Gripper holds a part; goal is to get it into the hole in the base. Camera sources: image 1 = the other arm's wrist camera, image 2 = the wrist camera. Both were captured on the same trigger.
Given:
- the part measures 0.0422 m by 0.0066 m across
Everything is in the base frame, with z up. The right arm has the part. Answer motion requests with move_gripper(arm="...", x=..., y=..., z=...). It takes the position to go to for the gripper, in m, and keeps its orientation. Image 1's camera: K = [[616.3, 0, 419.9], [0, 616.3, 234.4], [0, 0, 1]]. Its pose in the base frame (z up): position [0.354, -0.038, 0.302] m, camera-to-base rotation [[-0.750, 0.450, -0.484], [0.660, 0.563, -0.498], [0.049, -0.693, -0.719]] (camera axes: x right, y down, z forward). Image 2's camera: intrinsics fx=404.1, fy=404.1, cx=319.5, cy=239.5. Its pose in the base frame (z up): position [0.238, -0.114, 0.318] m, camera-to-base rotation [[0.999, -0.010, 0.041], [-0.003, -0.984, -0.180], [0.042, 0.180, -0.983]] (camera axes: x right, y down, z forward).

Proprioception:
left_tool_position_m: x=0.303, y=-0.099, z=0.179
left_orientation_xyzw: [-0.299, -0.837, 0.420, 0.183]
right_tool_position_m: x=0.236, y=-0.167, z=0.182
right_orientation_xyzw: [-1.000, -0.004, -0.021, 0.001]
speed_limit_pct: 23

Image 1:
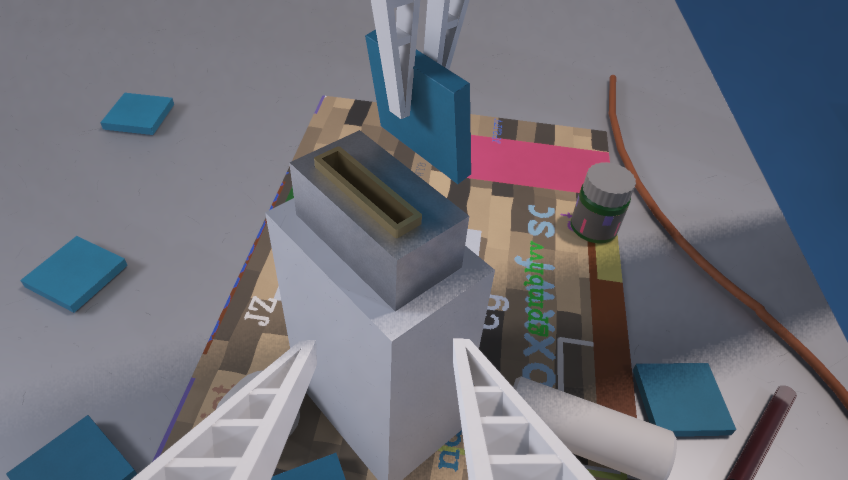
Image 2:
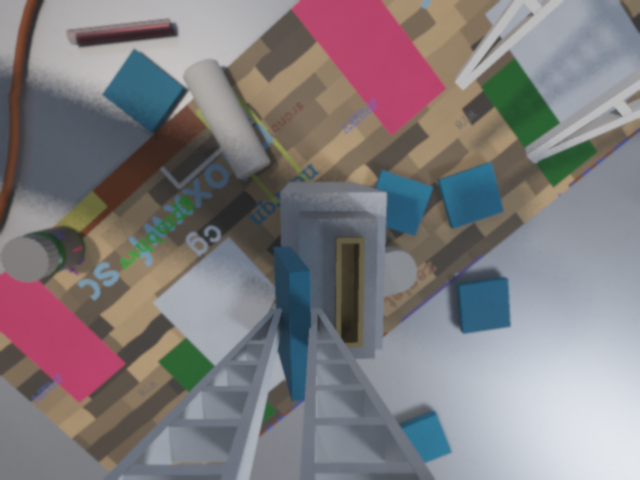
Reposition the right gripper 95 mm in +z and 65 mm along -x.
move_gripper(arm="right", x=0.171, y=-0.167, z=0.277)
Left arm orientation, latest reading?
[-0.299, -0.837, 0.420, 0.183]
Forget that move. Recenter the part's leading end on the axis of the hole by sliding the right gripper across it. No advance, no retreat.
move_gripper(arm="right", x=0.263, y=-0.167, z=0.182)
